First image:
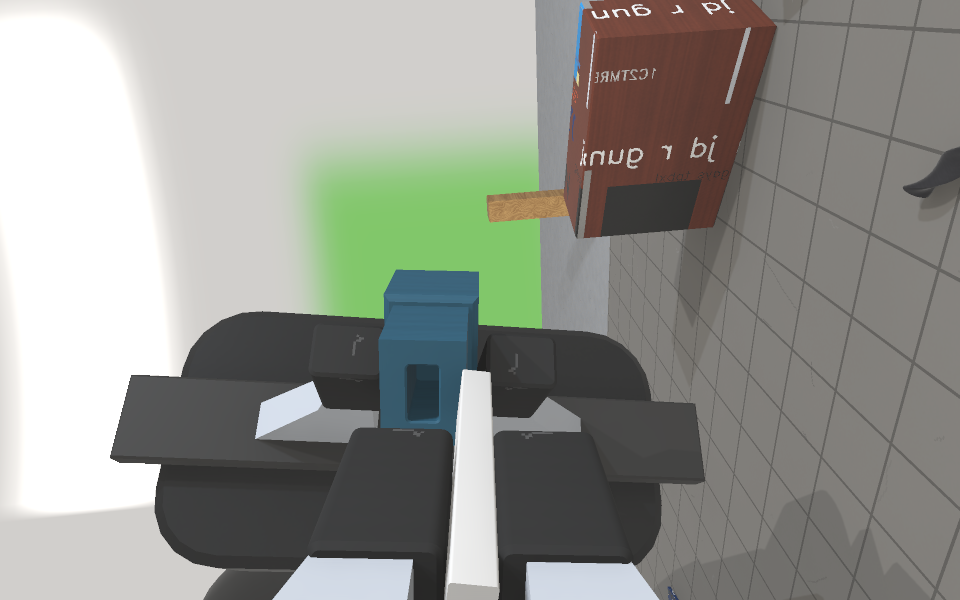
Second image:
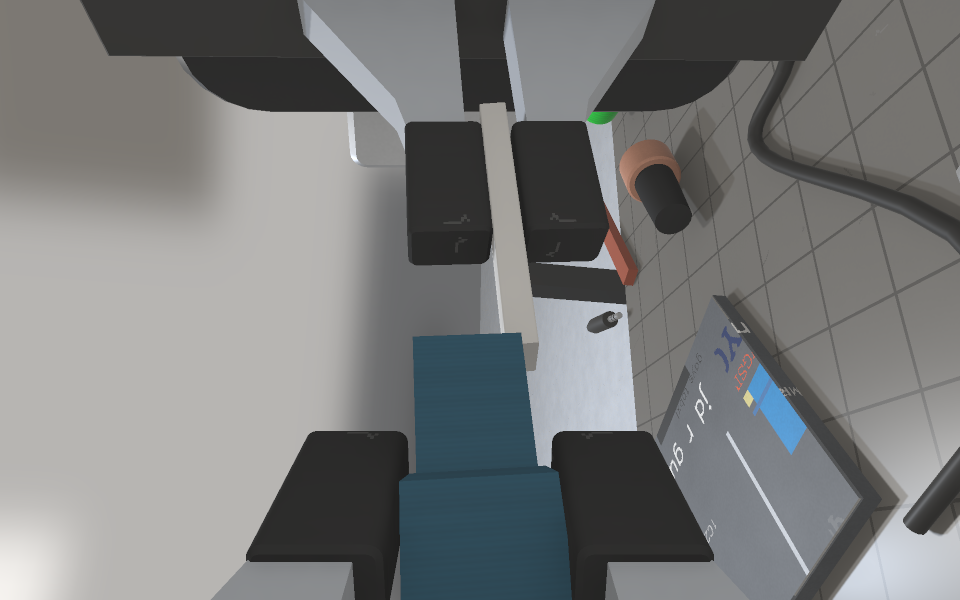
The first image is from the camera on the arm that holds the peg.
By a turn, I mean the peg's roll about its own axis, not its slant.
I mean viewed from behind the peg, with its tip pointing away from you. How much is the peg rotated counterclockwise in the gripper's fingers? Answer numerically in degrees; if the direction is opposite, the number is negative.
-5

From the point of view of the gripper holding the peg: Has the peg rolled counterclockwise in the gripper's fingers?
No

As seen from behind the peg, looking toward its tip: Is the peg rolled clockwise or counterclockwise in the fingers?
Clockwise

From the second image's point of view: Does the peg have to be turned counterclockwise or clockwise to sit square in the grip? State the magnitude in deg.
5° clockwise
